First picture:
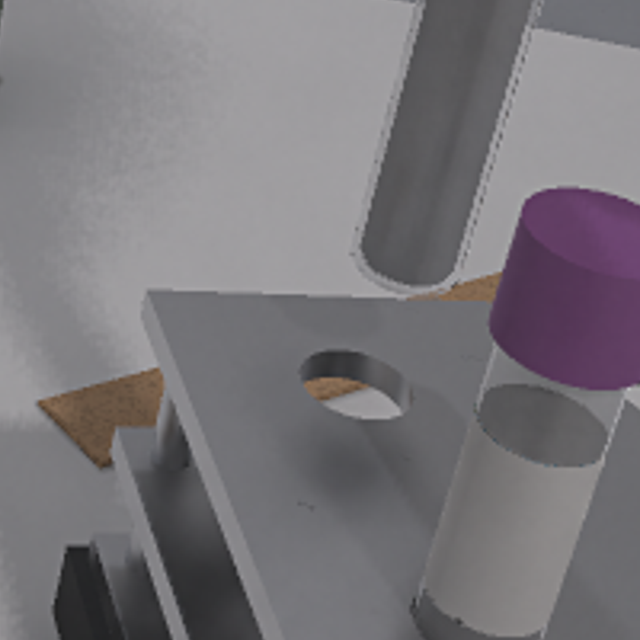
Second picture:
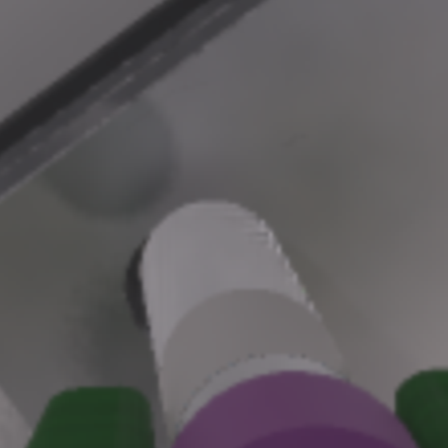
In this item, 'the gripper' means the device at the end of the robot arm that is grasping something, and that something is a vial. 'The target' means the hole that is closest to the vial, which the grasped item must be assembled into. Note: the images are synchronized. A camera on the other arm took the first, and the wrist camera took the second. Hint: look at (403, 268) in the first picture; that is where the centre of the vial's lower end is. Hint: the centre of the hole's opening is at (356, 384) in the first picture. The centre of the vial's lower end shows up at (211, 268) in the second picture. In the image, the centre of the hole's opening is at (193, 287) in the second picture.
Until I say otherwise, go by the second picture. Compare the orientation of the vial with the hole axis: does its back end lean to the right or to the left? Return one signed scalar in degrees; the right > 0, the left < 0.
0

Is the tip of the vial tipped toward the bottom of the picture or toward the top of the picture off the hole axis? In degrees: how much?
0°

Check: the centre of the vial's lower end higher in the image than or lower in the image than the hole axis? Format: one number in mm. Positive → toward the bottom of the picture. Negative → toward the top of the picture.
-4.3

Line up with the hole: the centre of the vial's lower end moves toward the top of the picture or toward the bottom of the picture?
down

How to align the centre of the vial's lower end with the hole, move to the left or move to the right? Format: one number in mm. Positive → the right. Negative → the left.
-0.8

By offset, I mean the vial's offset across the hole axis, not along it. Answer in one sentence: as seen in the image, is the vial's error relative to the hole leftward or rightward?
Its error is rightward.
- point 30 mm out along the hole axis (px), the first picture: (420, 154)
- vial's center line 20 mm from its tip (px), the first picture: (447, 111)
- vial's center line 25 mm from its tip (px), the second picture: (232, 329)
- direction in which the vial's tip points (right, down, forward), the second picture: [0.05, -0.11, 0.99]
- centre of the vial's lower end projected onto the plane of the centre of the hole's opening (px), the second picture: (201, 241)
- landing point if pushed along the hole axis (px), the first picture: (375, 368)
